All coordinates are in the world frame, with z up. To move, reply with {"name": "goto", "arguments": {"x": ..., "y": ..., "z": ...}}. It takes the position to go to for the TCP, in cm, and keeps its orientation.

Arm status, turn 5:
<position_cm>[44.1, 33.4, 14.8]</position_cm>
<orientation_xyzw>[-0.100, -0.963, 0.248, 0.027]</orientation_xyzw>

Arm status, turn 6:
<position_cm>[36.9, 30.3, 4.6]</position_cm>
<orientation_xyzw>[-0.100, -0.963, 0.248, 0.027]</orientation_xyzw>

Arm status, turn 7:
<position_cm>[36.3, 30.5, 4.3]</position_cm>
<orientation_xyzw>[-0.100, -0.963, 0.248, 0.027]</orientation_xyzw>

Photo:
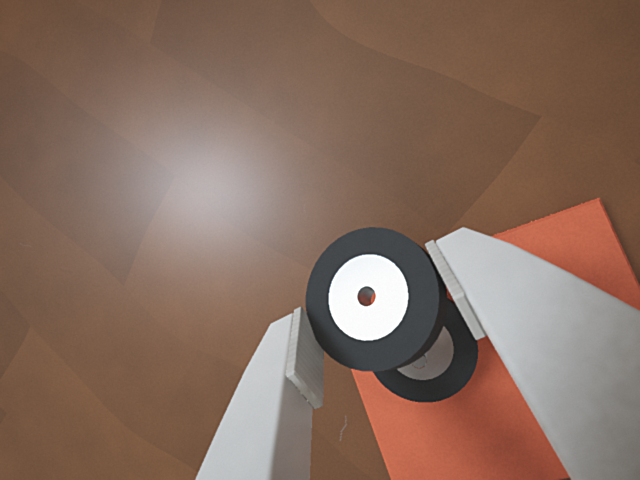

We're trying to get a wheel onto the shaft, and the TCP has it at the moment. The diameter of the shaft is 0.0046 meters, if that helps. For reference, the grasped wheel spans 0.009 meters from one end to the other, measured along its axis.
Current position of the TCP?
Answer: [36.3, 30.5, 4.3]
